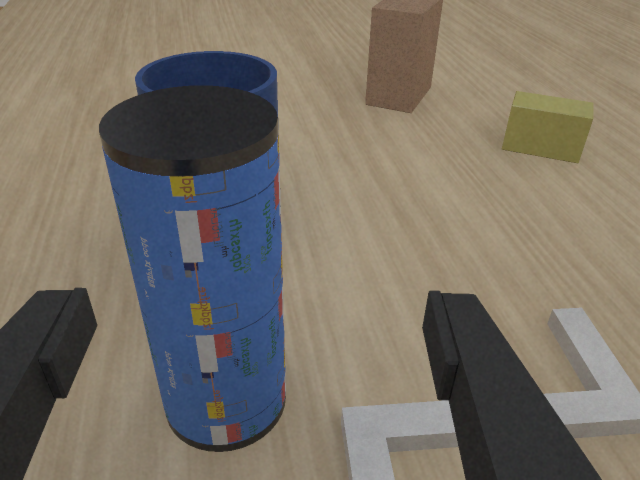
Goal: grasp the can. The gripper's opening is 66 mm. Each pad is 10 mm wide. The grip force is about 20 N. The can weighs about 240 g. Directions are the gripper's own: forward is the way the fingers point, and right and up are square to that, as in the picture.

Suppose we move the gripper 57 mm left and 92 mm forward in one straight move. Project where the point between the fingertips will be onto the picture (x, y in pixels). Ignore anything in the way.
[108, 112]

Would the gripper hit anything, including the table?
Yes.

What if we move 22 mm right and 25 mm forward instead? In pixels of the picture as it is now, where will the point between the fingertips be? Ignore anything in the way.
[359, 233]

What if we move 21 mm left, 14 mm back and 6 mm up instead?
[131, 336]
